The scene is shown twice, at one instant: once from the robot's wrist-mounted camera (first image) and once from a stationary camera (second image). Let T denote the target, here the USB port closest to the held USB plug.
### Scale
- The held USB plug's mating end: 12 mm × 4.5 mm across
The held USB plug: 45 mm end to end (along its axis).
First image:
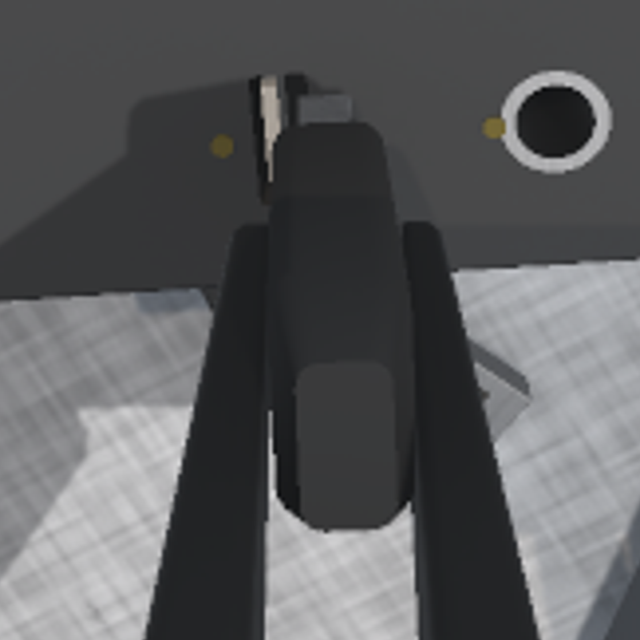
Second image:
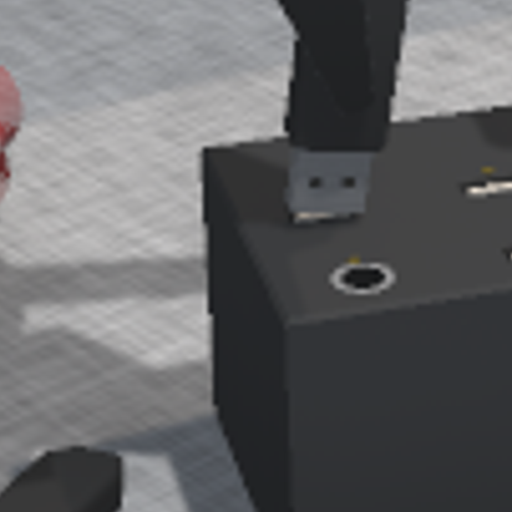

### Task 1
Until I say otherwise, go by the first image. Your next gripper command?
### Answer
Swing the held USB plug's back end 9° farther from the camera, pivoting on its leading end. Turn it 2° counterclockwise, as seen from its back end. Shift the held USB plug 3.8 mm left and 0.6 mm closer to the camera. Then slide it straight in.
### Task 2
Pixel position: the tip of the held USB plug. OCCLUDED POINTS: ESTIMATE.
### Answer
(326, 163)
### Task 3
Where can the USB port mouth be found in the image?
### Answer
(283, 140)
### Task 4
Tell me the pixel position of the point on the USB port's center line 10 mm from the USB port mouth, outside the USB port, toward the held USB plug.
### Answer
(280, 201)
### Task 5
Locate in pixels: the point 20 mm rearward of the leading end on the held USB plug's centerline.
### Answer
(333, 261)
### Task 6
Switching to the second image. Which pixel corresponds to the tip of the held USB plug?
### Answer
(324, 206)
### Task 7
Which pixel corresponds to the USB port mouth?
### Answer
(325, 210)
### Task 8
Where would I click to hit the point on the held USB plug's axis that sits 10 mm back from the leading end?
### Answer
(332, 151)
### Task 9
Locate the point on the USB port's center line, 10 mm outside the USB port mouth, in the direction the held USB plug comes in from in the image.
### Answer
(323, 155)
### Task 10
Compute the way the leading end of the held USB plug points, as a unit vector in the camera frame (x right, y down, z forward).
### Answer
[-0.17, 0.91, 0.38]
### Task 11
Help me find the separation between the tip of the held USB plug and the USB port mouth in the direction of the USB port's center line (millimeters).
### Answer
2.7
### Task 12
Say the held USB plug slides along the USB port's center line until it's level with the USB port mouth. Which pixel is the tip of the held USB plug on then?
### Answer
(325, 221)
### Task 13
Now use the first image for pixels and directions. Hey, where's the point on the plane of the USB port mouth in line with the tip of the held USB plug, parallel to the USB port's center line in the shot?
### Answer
(326, 147)
